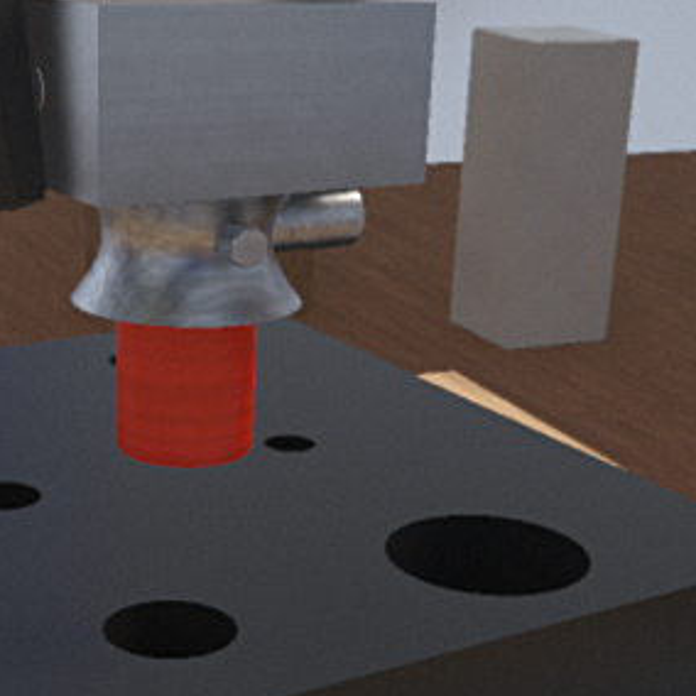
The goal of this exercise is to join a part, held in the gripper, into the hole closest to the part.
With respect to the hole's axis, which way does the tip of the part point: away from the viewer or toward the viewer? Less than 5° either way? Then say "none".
none
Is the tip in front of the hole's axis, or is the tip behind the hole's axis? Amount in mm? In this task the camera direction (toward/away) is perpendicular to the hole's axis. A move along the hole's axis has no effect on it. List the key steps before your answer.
Tip at (184,446), hole at (170,628)
Gap along the axis ≈ 25.5 mm
Pushed straight in, it lands at (181,619)
Its miss has a component of 9.8 px away from the viewer
Scale that way ≈ 3.15 px/mm
Offset = 9.8 / 3.15 = 3.1 mm
So: Behind, 3.1 mm
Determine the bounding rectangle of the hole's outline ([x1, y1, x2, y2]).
[102, 600, 237, 659]
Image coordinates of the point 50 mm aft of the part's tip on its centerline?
(190,59)
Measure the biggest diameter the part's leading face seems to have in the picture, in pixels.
129 px
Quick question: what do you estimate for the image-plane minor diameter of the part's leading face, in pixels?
40 px
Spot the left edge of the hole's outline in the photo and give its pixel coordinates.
(102,628)
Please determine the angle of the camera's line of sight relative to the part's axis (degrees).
72°
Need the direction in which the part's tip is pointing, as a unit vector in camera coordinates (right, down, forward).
[-0.04, 0.93, 0.37]
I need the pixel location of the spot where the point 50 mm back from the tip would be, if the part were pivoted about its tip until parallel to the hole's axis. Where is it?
(190,60)
